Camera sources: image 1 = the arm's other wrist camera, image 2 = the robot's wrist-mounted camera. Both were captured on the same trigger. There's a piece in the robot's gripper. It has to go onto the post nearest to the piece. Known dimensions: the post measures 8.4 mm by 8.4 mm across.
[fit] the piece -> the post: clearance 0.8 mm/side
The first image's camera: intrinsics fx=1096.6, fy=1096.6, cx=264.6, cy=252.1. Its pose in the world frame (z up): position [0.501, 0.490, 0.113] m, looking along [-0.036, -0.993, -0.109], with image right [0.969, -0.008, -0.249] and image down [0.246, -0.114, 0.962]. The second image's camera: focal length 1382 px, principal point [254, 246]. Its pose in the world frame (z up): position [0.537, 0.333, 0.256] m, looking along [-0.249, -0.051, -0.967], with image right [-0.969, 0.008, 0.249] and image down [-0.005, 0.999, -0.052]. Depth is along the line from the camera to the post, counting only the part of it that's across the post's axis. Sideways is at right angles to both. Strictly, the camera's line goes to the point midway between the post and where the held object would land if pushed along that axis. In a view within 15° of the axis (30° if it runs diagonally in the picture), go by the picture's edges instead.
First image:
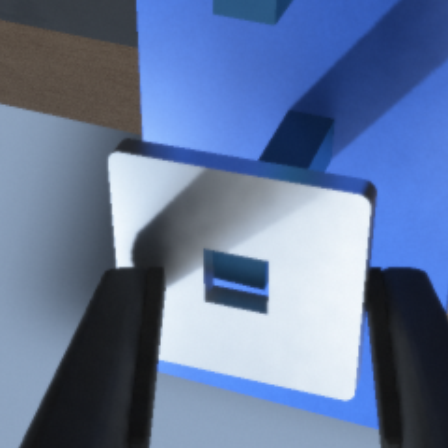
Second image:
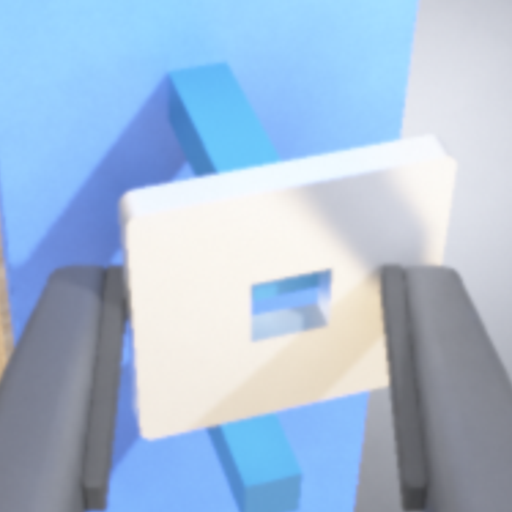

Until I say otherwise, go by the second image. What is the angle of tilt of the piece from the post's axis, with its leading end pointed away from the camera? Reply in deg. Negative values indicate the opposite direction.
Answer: -1
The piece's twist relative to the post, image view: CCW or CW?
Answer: CCW
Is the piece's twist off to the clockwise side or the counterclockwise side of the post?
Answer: counterclockwise
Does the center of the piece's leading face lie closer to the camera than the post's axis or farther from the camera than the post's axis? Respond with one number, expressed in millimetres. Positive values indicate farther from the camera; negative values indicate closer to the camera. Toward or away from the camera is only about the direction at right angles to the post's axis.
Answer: 0.2
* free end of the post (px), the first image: [238, 262]
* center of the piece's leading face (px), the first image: [244, 265]
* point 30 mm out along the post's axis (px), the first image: [161, 400]
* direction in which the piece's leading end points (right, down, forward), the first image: [0.29, -0.57, 0.77]
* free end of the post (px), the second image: [287, 268]
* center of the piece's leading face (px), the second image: [279, 281]
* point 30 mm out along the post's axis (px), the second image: [383, 456]
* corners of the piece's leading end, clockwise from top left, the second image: [116, 191], [443, 130], [412, 354], [133, 416]
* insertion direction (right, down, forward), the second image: [-0.31, -0.64, 0.70]
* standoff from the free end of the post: 1.1 mm
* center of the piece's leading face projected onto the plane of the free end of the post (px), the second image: [277, 275]
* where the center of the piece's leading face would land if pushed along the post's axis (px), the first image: [247, 260]
